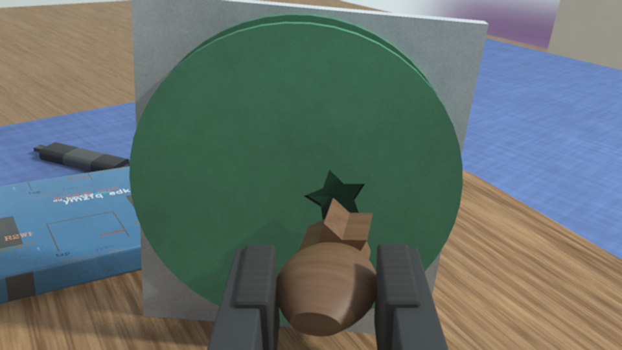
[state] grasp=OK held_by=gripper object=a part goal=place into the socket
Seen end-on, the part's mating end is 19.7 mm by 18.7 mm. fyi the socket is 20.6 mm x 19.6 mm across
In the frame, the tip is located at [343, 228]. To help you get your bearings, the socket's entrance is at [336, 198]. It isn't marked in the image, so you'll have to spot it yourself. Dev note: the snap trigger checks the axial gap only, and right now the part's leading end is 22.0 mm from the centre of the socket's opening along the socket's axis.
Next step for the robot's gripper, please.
Tilt the part's rear end 10° right and 3° to the far side, pivoting on its tip. Twist it 5° clockwise, as seen from its rear end. Shift the part 2 mm left and 1 mm to the far side. Then guide it straight in.
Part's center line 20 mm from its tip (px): [333, 263]
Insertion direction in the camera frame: [0.01, -0.42, 0.91]
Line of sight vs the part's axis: 29°
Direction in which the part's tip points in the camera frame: [0.18, -0.38, 0.91]
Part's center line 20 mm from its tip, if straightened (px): [346, 266]
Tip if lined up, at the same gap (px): [338, 232]
